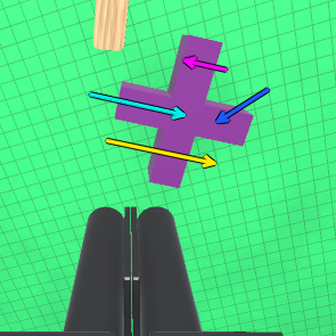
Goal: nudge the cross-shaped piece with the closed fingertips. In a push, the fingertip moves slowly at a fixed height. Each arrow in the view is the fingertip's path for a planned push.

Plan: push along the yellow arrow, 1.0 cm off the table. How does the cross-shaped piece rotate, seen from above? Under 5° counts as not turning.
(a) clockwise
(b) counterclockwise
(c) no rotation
b
